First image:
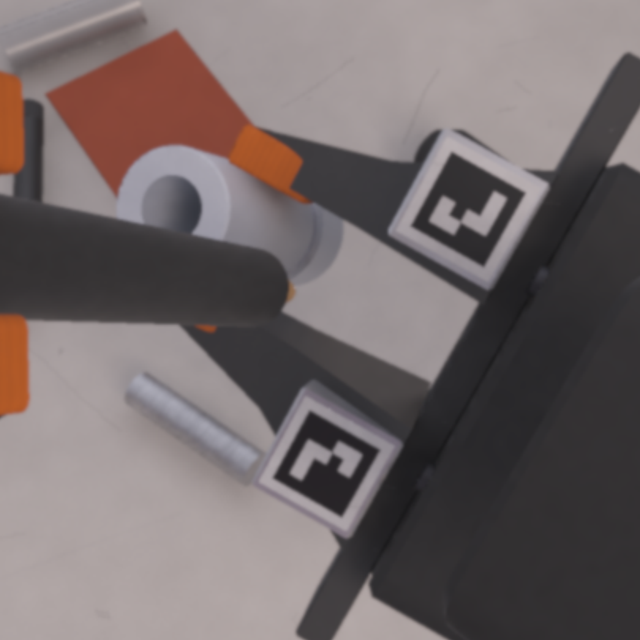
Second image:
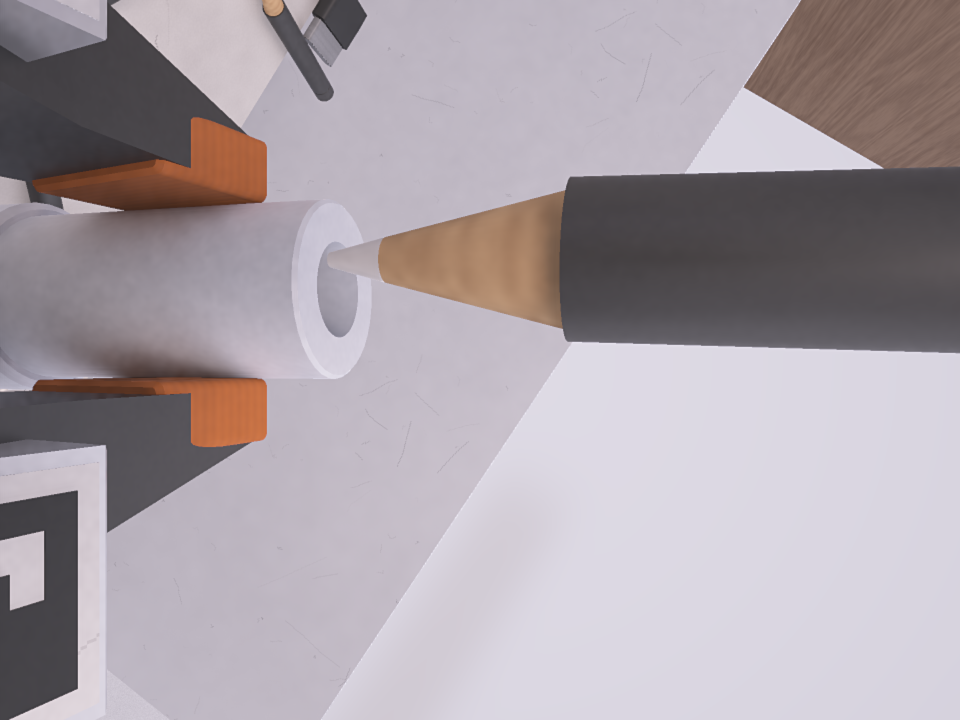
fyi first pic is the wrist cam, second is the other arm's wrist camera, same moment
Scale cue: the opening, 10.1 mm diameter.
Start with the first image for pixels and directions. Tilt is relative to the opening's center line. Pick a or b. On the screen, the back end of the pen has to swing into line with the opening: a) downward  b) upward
a

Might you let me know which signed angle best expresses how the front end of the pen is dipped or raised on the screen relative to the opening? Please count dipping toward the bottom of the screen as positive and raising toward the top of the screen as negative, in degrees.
+2°

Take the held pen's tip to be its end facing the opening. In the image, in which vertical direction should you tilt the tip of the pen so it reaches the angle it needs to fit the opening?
Up

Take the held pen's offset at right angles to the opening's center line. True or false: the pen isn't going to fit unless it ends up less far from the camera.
False

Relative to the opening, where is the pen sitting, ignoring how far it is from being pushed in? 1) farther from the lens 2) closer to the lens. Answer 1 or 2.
2

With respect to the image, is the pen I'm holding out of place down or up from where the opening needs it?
down

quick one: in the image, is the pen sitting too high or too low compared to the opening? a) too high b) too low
b
